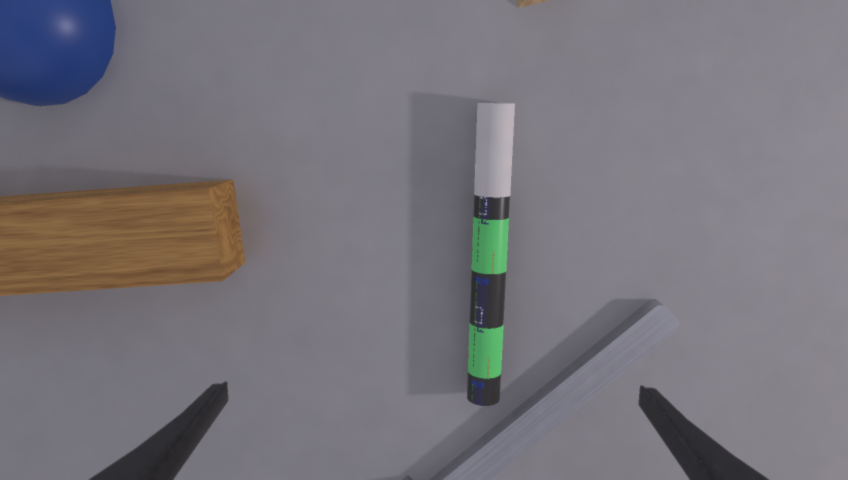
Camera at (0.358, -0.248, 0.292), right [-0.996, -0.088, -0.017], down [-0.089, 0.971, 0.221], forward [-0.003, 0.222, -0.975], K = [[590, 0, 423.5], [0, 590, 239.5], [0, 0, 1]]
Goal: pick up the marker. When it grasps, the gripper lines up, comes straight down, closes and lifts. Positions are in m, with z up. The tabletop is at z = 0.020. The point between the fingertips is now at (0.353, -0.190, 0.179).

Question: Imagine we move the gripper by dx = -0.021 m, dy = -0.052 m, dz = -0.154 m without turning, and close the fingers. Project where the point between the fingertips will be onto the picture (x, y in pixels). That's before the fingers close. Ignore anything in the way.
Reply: (490, 125)

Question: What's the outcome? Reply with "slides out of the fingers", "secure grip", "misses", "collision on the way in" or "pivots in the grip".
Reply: secure grip

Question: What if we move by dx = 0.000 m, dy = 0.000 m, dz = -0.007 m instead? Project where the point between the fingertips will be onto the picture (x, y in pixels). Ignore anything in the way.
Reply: (432, 377)

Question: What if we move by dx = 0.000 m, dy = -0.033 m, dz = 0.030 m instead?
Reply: (452, 287)

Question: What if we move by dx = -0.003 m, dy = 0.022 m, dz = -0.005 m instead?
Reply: (437, 472)

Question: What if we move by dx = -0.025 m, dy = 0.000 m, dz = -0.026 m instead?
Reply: (532, 353)
